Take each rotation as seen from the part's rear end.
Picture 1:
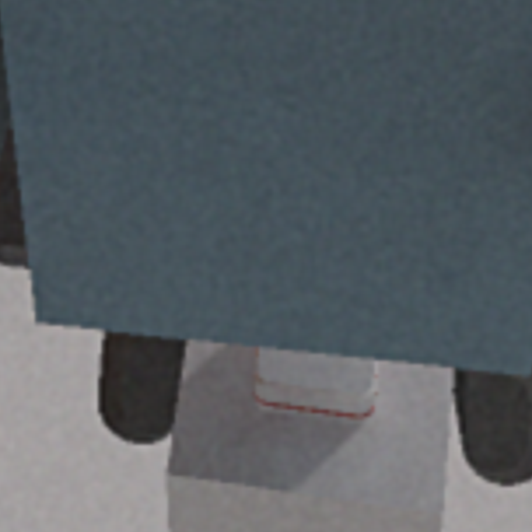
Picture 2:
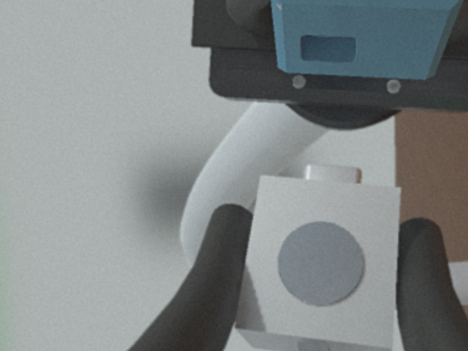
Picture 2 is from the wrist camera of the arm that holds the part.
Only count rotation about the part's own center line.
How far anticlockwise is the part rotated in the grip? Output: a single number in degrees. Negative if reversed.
3
